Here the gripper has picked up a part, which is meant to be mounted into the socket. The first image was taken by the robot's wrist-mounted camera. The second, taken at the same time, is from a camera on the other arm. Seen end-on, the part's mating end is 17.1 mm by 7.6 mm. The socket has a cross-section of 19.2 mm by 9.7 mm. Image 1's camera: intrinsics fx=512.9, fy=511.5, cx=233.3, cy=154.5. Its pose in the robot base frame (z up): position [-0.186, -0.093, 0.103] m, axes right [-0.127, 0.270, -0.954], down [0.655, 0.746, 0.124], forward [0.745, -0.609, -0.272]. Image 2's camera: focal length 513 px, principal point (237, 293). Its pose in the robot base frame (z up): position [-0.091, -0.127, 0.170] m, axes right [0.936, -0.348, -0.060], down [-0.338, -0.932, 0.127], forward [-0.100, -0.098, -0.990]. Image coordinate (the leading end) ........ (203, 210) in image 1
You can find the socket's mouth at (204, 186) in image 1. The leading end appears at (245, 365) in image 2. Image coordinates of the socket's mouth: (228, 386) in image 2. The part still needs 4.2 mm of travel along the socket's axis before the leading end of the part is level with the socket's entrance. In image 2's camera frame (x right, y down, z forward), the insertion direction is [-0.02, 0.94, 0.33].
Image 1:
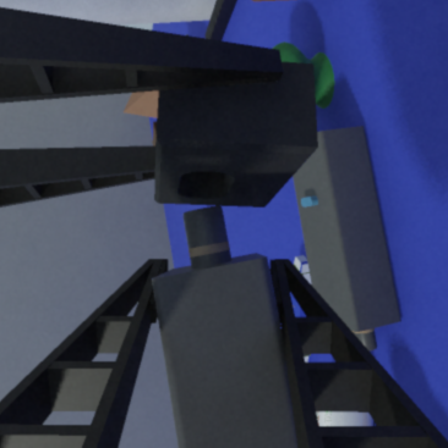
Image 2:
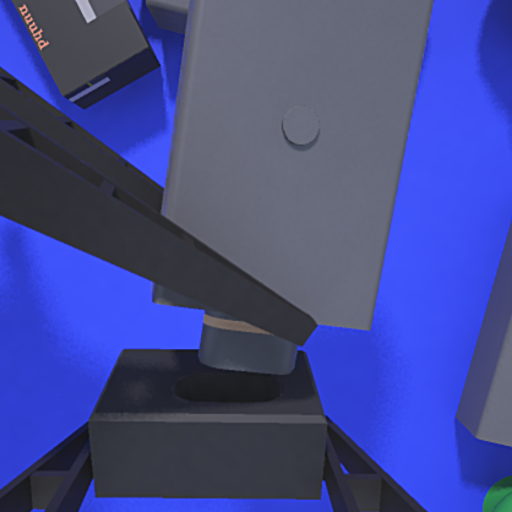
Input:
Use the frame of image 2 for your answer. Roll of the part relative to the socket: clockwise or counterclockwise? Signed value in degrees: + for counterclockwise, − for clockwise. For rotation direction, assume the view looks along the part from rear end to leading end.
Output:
9
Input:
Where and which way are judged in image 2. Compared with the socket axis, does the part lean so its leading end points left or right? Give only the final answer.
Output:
Left
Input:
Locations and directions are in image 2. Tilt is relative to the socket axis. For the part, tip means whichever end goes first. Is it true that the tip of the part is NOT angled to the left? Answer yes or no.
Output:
no
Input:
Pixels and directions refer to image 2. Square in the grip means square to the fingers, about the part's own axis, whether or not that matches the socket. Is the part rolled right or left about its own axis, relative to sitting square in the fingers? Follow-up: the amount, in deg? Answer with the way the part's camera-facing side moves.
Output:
Left, 1°
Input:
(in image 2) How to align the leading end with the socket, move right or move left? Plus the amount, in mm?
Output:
Left, 3.0 mm
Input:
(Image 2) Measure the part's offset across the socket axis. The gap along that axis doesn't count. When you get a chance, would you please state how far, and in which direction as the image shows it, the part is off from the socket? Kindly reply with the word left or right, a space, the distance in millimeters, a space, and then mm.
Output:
right 3.0 mm
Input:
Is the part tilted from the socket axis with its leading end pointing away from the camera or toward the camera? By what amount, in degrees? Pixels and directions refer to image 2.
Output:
Toward, 12°
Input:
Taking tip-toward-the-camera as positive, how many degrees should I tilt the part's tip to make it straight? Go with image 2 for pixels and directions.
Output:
-12 degrees
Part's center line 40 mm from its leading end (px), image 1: (241, 424)
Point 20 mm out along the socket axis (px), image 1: (202, 292)
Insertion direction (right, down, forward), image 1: [0.00, -0.94, 0.34]
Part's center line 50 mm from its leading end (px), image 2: (293, 68)
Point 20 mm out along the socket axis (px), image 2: (229, 278)
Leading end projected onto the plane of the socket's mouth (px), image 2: (245, 386)
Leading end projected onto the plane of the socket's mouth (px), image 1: (203, 190)
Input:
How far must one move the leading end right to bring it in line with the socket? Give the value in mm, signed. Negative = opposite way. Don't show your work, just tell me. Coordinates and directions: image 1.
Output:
0.1
